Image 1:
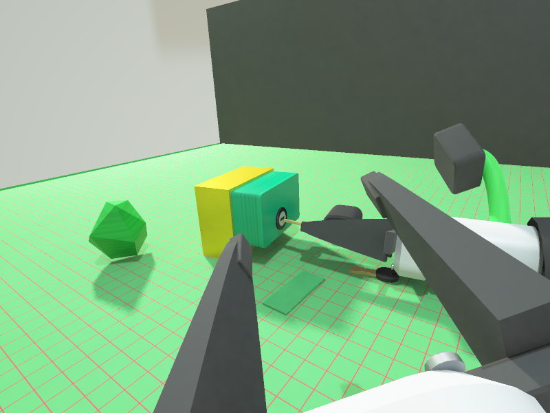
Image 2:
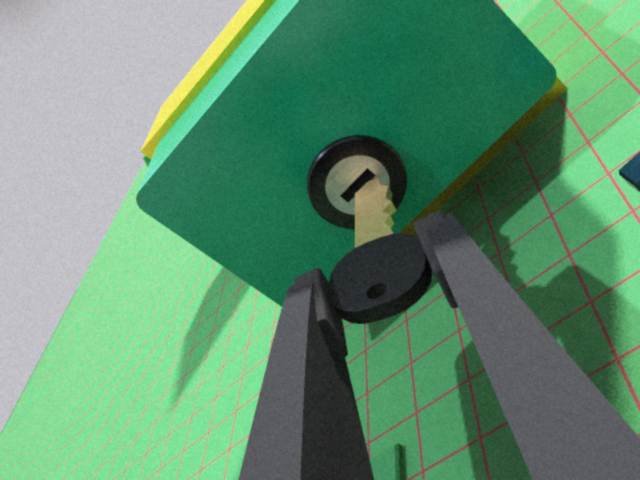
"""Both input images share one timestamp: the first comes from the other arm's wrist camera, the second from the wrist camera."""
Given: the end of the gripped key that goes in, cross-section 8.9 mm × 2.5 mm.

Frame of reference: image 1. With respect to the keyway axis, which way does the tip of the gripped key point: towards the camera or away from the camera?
away

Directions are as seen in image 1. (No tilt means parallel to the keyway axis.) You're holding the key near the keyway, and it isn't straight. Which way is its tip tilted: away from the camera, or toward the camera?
away

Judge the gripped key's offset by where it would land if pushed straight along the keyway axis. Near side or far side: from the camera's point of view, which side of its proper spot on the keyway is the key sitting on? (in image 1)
Far side

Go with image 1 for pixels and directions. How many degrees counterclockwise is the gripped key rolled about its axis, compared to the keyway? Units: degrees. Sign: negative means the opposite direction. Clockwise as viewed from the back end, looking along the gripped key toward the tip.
-21

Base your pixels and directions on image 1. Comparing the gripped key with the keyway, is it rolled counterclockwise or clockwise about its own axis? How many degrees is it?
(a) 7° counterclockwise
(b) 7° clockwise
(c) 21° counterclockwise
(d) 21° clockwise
d
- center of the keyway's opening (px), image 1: (282, 218)
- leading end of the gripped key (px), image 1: (284, 219)
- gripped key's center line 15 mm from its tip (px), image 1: (296, 222)
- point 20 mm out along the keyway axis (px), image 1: (300, 221)
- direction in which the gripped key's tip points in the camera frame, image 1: [-0.80, -0.17, 0.58]
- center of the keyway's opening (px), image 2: (357, 185)
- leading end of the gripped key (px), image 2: (374, 184)
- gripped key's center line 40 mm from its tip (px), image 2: (380, 300)
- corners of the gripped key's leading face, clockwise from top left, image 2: (367, 181), (378, 177), (382, 186), (371, 190)
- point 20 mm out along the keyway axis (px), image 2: (369, 225)
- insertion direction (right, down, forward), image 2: [-0.07, -0.48, 0.87]
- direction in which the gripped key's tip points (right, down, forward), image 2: [0.04, -0.59, 0.80]
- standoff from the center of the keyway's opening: 0.4 mm
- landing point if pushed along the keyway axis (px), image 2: (374, 183)
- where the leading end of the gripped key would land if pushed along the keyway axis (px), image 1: (283, 219)

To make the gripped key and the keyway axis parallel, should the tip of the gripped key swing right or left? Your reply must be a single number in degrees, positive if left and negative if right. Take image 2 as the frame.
8

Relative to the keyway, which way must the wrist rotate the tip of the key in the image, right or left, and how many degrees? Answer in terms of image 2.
Left, 8 degrees

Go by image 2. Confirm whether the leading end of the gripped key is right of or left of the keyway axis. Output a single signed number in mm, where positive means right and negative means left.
3.9

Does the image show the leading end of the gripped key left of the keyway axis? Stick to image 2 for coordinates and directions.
no
